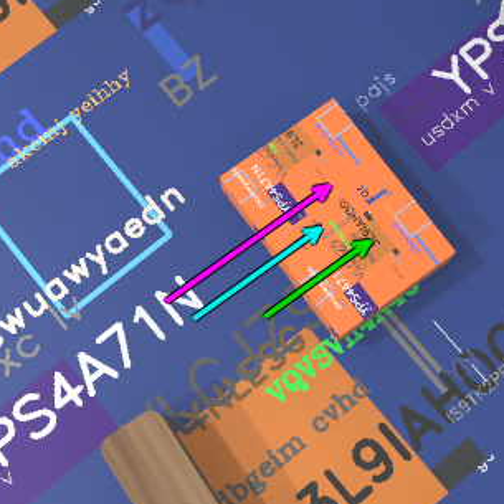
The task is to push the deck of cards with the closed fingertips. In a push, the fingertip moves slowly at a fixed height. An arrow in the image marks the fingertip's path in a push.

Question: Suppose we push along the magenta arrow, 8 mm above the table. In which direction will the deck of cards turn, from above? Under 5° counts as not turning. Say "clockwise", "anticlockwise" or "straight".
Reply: clockwise

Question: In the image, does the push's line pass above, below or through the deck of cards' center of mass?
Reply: Above it

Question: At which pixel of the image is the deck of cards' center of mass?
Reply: [335, 219]

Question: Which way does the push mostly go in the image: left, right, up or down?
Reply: right
